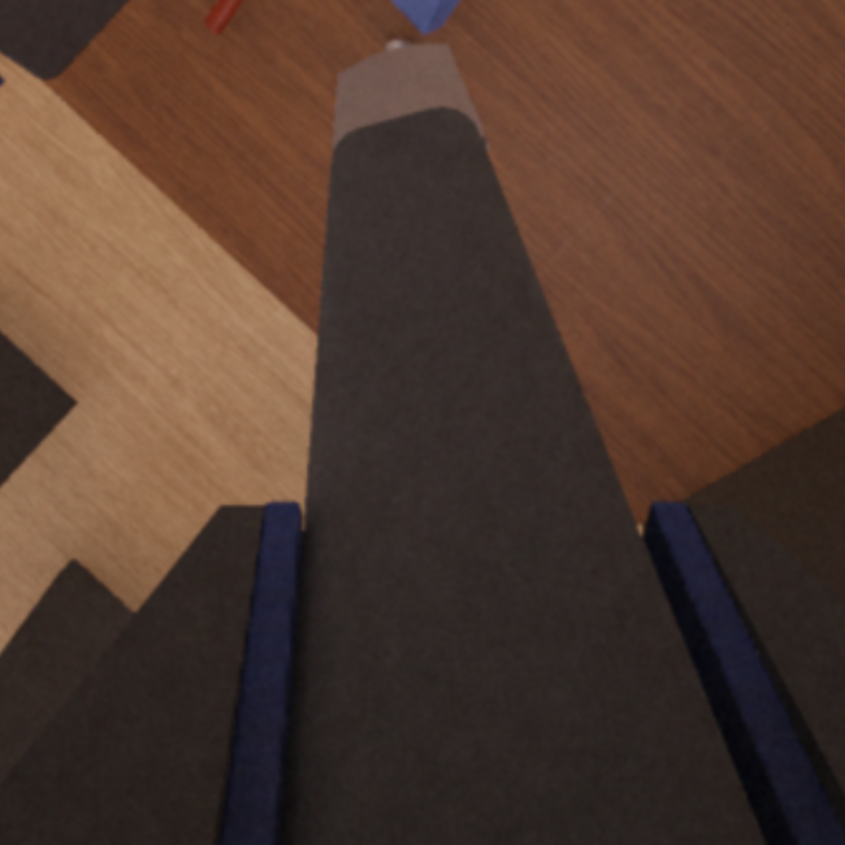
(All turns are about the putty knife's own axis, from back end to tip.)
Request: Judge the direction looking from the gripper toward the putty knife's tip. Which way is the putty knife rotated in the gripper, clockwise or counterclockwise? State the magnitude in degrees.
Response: 16° counterclockwise

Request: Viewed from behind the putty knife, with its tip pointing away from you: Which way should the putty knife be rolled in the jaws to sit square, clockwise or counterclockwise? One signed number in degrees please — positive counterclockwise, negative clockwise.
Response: -16
